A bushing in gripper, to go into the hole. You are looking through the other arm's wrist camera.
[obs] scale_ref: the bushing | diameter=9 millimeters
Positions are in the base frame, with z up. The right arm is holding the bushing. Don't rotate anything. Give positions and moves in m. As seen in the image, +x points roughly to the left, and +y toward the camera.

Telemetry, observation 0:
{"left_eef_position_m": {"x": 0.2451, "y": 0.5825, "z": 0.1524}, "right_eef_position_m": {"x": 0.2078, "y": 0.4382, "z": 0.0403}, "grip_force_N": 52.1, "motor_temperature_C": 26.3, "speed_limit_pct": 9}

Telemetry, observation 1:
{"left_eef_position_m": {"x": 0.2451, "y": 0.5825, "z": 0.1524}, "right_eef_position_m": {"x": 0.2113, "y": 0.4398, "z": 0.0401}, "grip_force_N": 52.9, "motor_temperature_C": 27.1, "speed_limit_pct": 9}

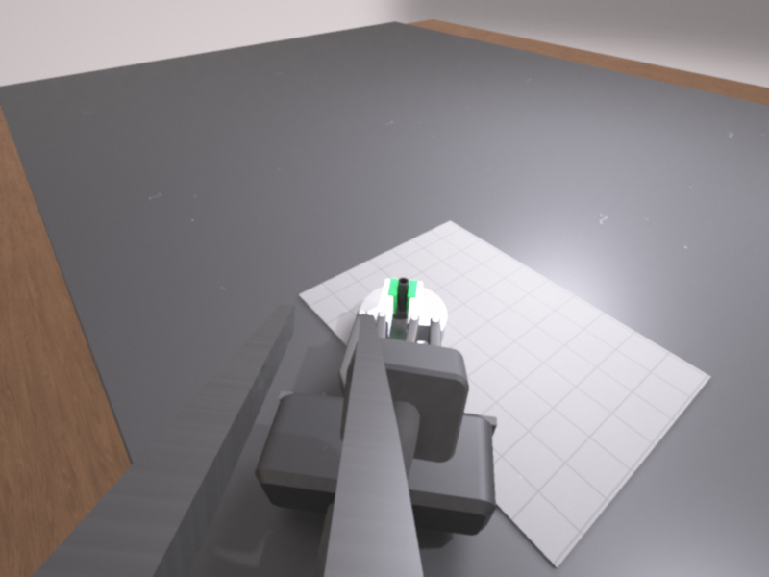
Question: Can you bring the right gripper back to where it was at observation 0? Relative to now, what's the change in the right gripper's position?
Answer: {"x": -0.0035, "y": -0.0016, "z": 0.0002}
